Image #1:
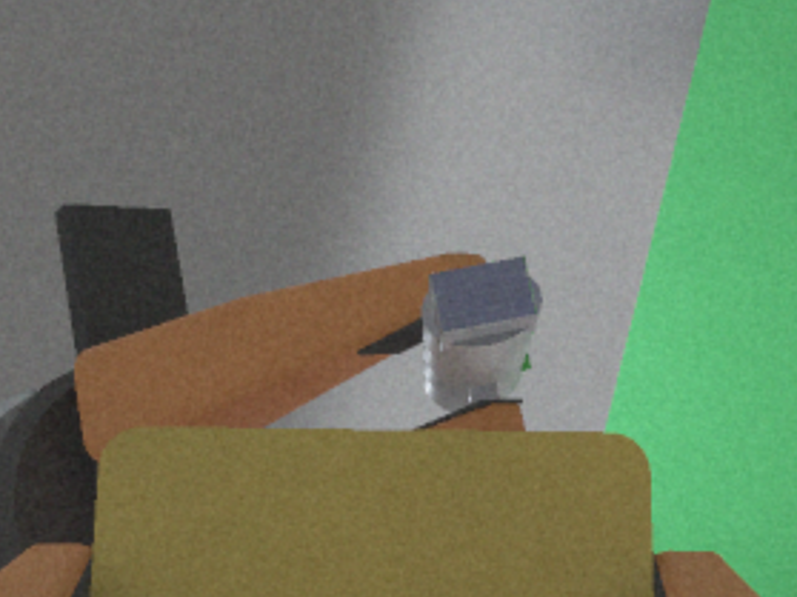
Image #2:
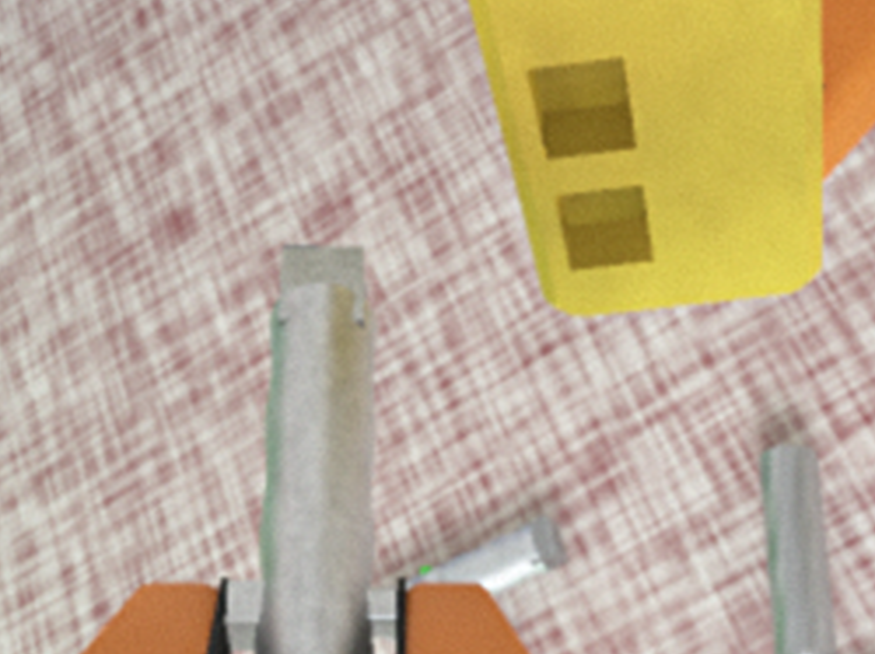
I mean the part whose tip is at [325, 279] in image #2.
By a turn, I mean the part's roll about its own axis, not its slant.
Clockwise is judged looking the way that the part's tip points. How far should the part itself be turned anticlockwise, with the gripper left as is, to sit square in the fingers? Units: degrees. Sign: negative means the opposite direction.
0.0
